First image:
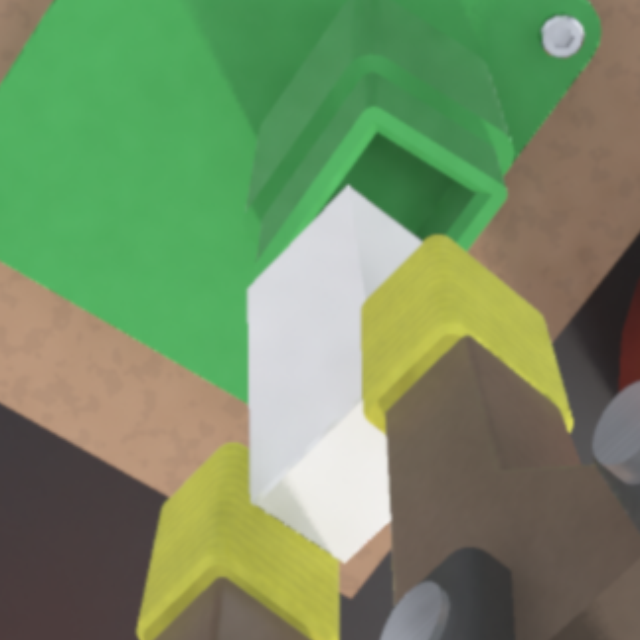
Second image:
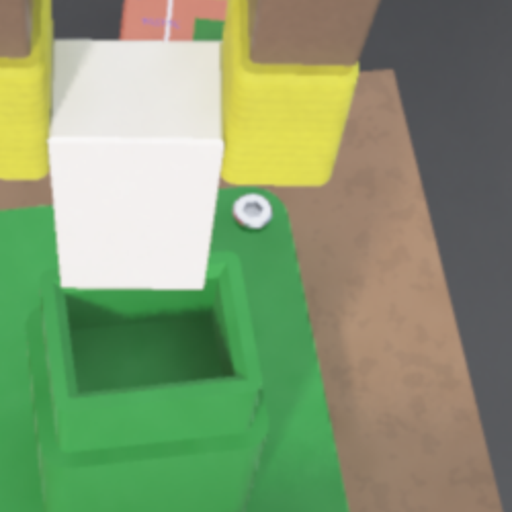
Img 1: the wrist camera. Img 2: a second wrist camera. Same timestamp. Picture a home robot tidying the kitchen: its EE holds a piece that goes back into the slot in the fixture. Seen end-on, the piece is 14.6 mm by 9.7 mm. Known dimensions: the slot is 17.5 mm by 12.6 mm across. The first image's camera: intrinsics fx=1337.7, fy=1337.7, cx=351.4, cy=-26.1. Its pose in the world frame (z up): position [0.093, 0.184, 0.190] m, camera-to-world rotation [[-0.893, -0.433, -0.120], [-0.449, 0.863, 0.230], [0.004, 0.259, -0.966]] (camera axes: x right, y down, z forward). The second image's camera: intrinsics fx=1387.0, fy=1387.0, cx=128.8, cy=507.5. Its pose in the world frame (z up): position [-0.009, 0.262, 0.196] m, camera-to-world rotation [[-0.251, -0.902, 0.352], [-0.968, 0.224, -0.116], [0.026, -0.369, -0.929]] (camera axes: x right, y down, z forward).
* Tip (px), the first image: (334, 263)
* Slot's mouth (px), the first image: (380, 231)
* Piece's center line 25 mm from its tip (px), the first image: (355, 433)
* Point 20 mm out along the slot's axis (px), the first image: (385, 329)
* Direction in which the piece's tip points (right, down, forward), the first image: [-0.08, -0.34, 0.94]
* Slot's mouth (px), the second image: (149, 329)
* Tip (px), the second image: (132, 246)
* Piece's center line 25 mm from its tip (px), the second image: (135, 120)
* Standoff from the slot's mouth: 9.8 mm
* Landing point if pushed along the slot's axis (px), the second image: (130, 294)
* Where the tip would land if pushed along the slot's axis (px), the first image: (335, 219)
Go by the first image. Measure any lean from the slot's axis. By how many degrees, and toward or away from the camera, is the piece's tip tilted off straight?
5 degrees, toward the camera.
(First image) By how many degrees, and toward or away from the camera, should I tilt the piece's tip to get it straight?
5 degrees, away from the camera.
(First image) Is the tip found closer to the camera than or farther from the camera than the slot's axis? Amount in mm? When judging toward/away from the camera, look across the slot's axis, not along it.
Closer, 1.4 mm
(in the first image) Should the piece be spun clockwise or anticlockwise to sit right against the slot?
anticlockwise
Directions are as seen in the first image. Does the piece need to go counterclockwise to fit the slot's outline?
Yes
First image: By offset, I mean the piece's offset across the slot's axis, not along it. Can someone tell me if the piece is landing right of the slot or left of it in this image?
It's landing left of it.
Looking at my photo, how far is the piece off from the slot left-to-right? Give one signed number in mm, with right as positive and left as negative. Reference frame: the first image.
-4.7 mm
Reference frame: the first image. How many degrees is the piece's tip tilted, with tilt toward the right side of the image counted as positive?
-4°
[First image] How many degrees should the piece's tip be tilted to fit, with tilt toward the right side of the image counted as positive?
4°
